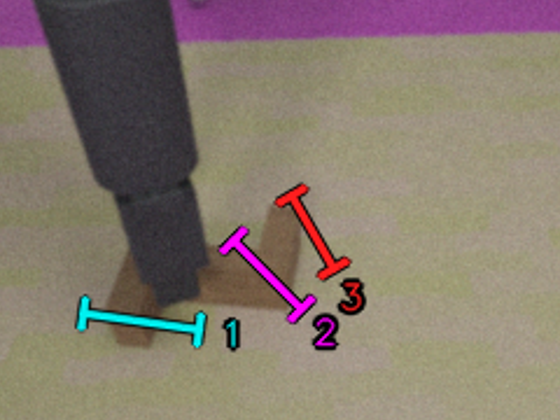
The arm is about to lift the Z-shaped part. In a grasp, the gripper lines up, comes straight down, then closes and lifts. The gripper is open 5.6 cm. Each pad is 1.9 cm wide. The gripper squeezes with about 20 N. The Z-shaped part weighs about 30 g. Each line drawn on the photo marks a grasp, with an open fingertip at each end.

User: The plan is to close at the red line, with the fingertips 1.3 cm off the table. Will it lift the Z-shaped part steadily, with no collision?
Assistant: No
